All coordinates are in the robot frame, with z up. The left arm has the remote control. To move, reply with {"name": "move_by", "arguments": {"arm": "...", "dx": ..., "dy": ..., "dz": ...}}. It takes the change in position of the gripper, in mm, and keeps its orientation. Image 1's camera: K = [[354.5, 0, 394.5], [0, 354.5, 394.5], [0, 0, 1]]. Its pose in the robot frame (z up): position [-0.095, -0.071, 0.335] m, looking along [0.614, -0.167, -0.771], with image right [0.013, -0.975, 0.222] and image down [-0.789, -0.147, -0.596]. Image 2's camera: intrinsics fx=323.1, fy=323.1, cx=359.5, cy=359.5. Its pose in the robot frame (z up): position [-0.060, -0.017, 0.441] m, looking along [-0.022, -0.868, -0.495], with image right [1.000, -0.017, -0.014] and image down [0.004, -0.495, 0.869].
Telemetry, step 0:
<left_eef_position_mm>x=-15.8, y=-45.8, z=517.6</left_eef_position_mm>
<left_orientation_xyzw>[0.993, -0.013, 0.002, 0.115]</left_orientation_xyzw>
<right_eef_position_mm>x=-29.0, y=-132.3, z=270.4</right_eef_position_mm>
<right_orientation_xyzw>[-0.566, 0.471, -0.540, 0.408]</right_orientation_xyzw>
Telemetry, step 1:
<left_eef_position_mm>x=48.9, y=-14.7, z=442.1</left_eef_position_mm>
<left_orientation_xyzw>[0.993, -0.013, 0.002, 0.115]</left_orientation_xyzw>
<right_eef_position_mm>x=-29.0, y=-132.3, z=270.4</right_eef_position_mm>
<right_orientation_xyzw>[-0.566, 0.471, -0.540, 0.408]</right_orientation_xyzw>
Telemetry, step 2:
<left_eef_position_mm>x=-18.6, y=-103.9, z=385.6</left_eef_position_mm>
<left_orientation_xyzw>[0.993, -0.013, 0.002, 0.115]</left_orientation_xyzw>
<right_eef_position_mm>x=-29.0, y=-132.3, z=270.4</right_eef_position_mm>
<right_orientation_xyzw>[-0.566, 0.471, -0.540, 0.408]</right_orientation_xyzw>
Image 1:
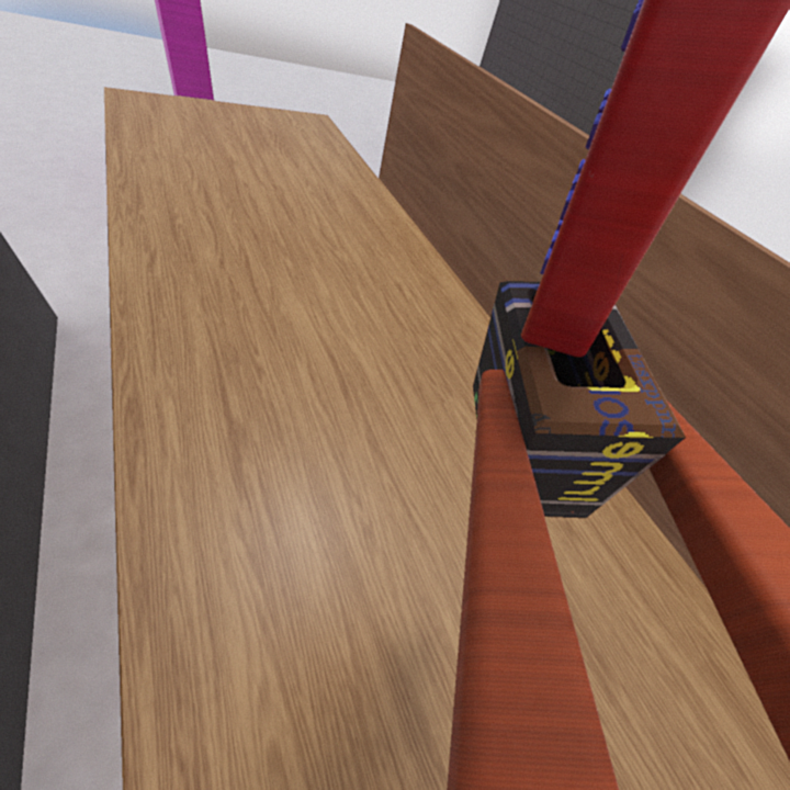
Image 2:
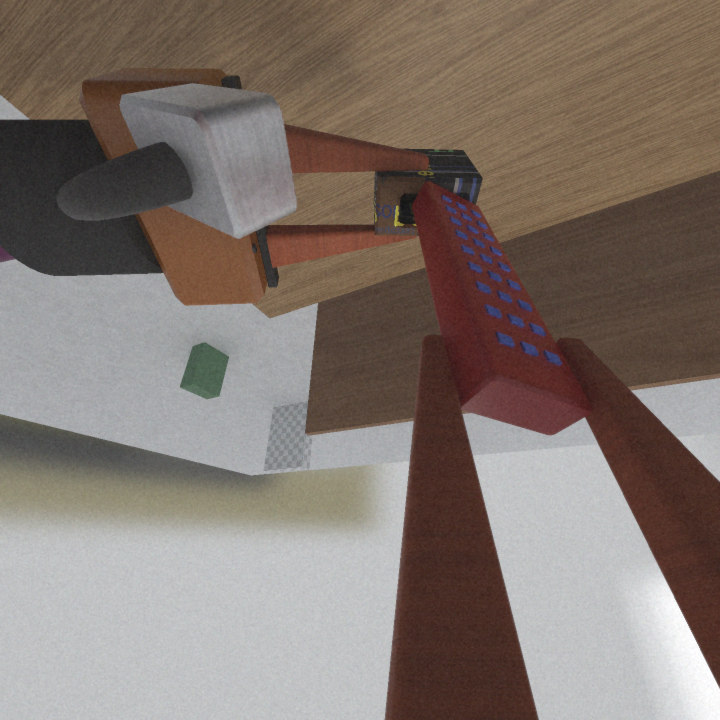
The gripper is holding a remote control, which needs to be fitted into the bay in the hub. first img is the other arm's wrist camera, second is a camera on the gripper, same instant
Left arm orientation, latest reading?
[0.993, -0.013, 0.002, 0.115]
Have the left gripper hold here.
{"name": "move_by", "arguments": {"arm": "left", "dx": 0.0, "dy": 0.0, "dz": 0.0}}
